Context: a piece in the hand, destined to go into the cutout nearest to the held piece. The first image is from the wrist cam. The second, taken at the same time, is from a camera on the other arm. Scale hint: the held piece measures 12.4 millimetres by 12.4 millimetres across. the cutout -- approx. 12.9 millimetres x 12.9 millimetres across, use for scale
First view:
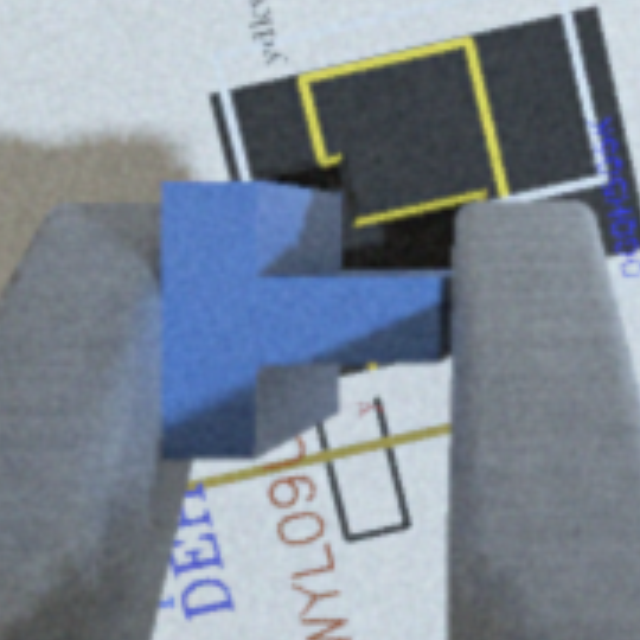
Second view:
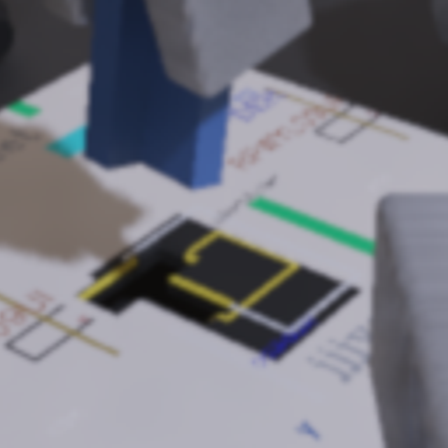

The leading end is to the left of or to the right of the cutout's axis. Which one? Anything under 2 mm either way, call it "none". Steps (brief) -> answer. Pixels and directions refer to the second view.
Leading end at (167, 167), cutout at (168, 289)
Gap along the axis ≈ 15.0 mm
Pushed straight in, it lands at (168, 288)
Its miss has a component of 0.8 px right
Scale that way ≈ 9.37 px/mm
Offset = 0.8 / 9.37 = 0.1 mm
So: none
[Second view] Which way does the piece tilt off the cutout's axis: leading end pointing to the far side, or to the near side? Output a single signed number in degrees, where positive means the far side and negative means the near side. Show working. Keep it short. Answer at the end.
If it were straight, the piece would be seen about 59° from end-on
It's seen about 70° from end-on
Its rear end leans 70 - 59 = 11° to the far side, so its leading end points to the near side
So: -11
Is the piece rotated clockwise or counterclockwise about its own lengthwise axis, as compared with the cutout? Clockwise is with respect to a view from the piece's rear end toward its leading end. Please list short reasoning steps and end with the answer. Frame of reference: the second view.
Across its leading end, its midline runs from (119, 177) to (213, 158)
Matched to the cutout, that would run from (128, 181) to (204, 154)
So it's rolled about 13° clockwise
So: clockwise
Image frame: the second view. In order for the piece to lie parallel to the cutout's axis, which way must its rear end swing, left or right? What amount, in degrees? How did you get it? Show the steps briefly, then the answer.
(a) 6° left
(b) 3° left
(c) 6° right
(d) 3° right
Leading end at (167, 167)
10 mm back along its center line: (176, 74)
If it were straight, that would be at (166, 80)
The difference has a component of 10.1 px right
At about 10.06 px/mm, that's 10.1 / 10.06 = 1.0 mm
Its rear end leans asin(1.0 / 10) = 6° that way, so its leading end points left
So: a
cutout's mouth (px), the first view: (386, 255)
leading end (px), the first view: (373, 303)
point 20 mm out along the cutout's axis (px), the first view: (370, 325)
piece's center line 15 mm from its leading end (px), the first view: (336, 312)
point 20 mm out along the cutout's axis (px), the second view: (166, 125)
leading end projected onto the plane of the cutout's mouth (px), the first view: (385, 253)
